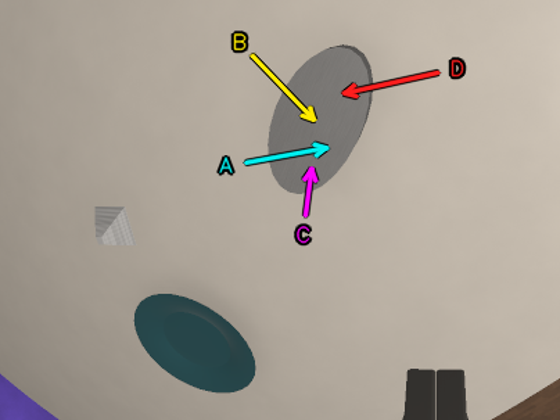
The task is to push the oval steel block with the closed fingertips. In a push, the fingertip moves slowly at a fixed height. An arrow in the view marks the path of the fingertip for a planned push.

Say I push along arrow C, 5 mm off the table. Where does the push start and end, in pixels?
From [305, 215] to [311, 169]

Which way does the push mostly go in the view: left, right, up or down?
up

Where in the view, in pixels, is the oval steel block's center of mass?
[318, 121]

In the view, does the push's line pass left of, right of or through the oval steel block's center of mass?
Through it

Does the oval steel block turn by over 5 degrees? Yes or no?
No
